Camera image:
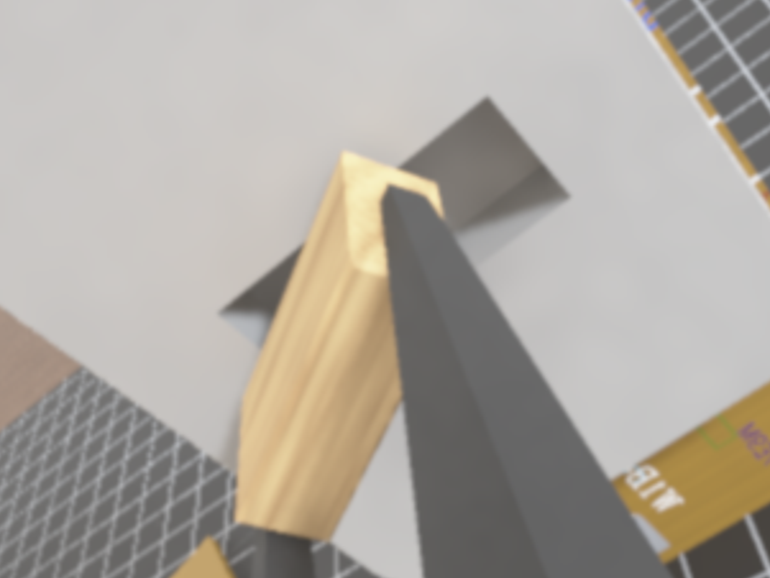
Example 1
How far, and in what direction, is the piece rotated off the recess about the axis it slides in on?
27.6 degrees counterclockwise

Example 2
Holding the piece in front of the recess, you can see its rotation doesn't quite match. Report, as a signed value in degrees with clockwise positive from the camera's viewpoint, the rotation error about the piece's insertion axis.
-27.6 degrees

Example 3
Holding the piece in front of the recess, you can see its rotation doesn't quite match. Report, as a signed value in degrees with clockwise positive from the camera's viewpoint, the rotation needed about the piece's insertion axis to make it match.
+27.6 degrees

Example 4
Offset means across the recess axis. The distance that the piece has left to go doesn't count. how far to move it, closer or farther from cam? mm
closer, 4 mm

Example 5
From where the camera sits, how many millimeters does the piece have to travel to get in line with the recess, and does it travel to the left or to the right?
9 mm, to the right

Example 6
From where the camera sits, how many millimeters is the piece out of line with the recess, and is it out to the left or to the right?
9 mm, to the left
